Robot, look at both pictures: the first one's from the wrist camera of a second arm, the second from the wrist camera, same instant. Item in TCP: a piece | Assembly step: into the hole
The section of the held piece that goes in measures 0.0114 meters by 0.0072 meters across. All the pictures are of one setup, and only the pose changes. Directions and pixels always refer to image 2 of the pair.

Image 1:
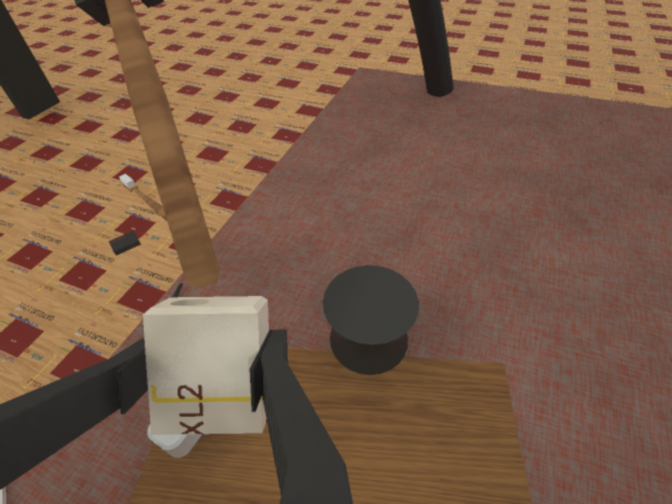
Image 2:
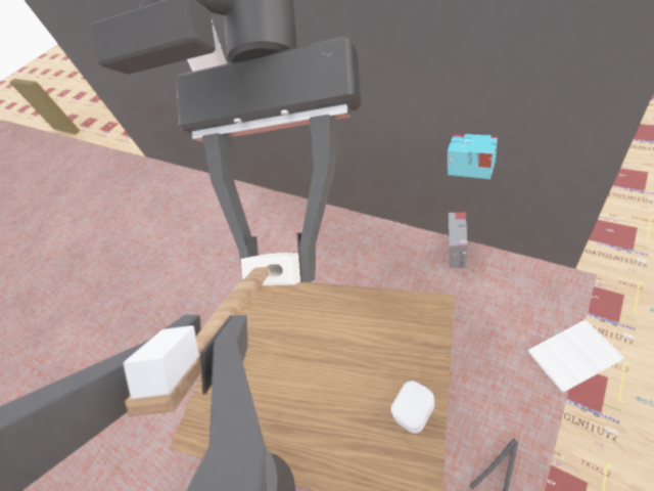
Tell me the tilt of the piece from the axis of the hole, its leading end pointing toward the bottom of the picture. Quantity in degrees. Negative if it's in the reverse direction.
-9
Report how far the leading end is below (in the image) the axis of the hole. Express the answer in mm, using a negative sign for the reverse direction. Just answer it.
-1.8
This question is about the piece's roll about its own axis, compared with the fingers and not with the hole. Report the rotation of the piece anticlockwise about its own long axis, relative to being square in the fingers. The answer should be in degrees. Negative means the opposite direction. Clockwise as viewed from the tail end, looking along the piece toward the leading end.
+8
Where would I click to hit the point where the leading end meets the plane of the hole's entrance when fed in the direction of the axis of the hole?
(265, 269)

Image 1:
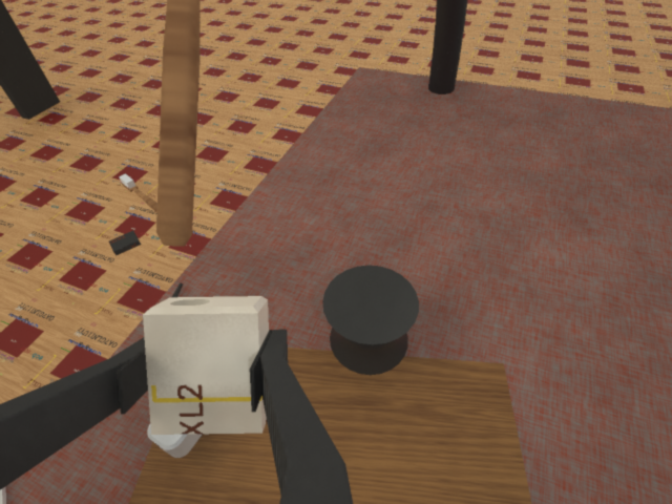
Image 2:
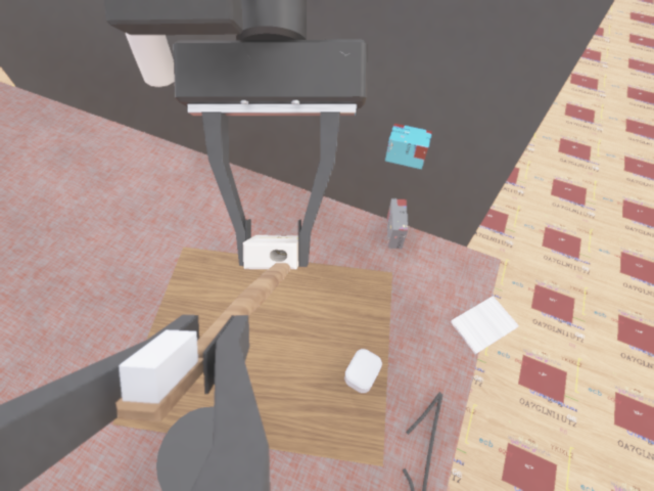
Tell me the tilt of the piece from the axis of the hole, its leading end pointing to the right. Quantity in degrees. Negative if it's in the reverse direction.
+5
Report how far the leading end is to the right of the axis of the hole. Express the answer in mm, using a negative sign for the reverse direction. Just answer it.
+5.8
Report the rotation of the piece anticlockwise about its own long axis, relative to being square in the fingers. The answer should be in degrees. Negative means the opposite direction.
0
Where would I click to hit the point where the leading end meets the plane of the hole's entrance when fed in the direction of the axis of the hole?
(287, 260)

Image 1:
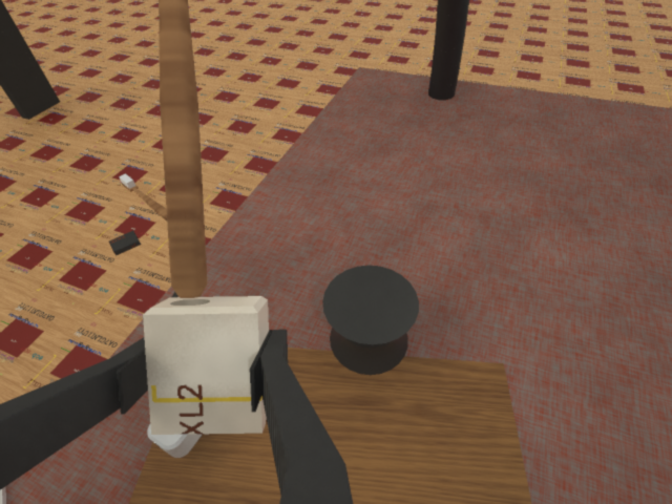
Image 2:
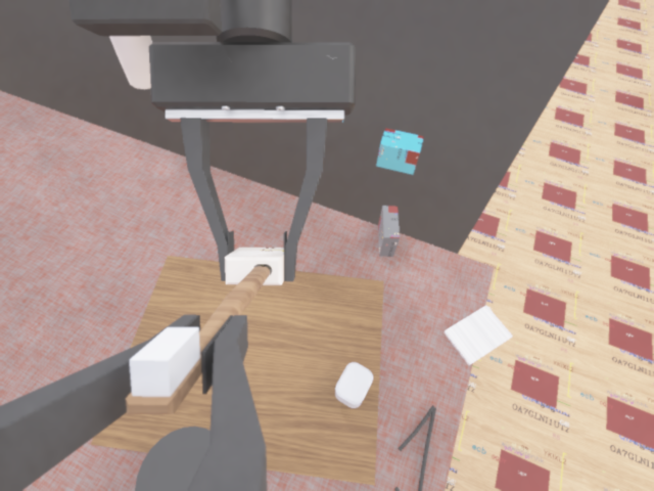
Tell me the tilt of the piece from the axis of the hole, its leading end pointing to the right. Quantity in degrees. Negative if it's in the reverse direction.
0
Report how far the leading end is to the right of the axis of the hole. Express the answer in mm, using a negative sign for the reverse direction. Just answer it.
0.0
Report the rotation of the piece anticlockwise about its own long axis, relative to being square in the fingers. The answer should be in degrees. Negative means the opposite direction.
0
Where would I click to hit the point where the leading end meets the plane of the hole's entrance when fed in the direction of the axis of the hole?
(262, 270)
